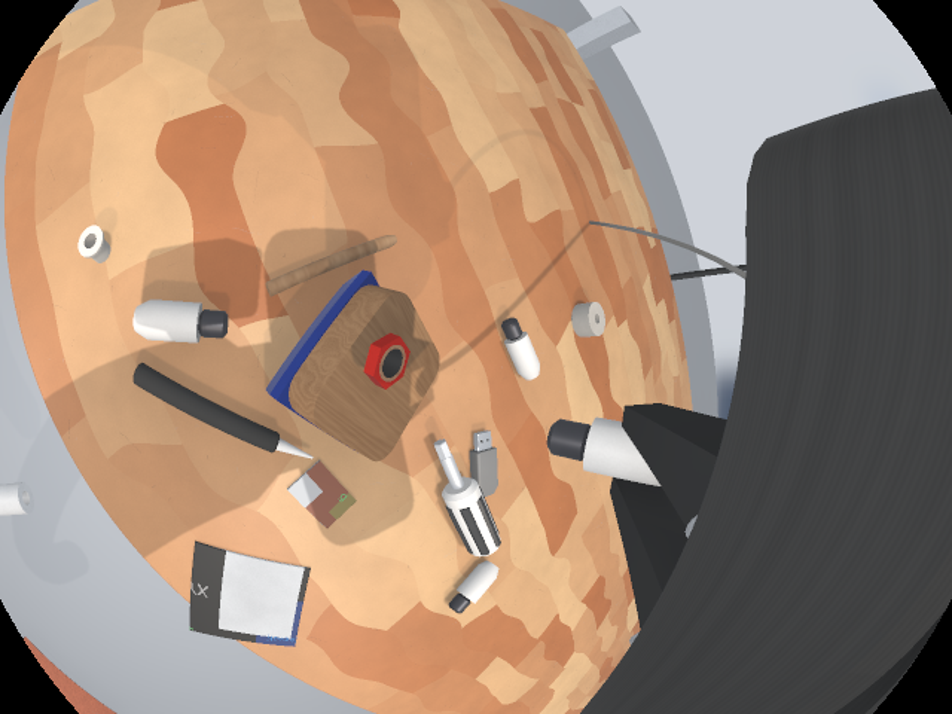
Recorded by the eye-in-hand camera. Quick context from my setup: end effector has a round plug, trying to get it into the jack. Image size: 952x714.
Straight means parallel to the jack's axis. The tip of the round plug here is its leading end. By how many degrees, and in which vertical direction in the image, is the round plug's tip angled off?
7.8° down

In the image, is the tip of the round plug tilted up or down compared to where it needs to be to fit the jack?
down

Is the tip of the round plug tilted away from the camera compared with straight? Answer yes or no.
yes

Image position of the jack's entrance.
(392, 363)

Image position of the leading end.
(551, 435)

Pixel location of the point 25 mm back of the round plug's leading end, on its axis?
(623, 450)

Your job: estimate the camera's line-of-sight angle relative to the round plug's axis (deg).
72.8 degrees

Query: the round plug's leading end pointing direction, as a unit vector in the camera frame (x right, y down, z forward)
[-0.84, -0.11, 0.54]

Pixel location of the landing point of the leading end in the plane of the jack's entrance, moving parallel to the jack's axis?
(390, 370)

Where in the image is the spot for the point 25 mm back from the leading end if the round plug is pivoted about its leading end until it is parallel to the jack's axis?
(620, 460)

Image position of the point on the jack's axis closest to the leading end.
(555, 426)
